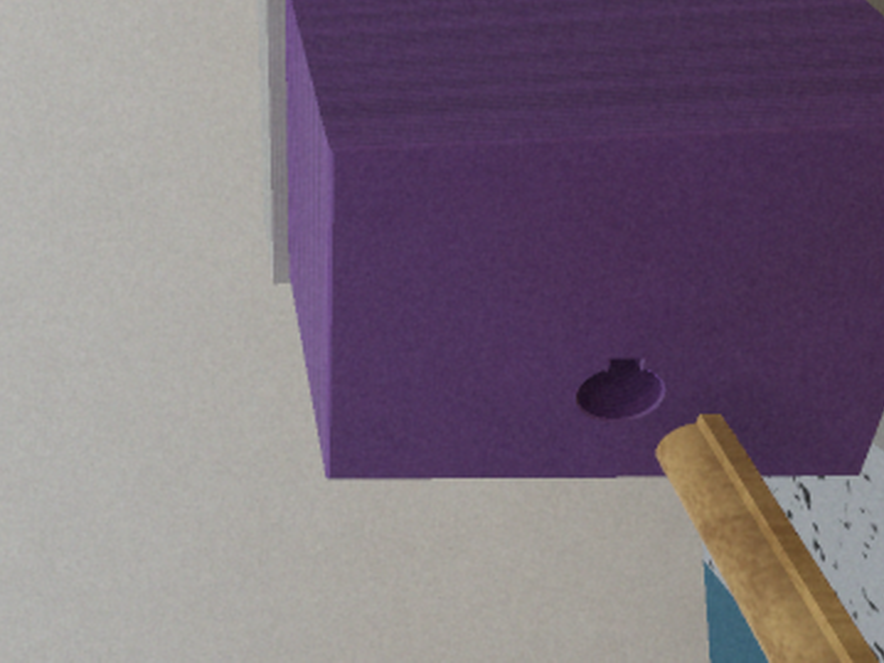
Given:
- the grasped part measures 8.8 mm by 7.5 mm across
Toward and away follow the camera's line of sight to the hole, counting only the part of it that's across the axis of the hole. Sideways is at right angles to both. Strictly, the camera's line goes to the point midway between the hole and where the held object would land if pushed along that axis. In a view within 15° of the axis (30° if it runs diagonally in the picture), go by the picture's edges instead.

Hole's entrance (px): (620, 394)
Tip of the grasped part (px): (695, 447)
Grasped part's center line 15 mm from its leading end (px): (788, 603)
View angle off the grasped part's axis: 59 degrees
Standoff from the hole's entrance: 0.0090 m
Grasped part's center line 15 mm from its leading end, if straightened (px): (776, 604)
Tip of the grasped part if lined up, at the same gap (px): (656, 472)
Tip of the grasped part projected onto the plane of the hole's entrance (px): (656, 370)
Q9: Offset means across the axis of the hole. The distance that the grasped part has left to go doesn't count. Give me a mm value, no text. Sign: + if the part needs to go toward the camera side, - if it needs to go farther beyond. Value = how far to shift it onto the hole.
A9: -2.3
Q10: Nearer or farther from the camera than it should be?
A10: nearer
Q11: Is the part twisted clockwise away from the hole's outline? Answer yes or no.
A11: Yes
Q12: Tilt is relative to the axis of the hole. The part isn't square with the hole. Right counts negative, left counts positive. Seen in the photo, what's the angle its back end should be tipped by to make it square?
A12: 3°
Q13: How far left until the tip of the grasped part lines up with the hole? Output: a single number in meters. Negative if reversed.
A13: 0.0044
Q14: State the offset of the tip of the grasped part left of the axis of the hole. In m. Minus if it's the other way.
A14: -0.0044
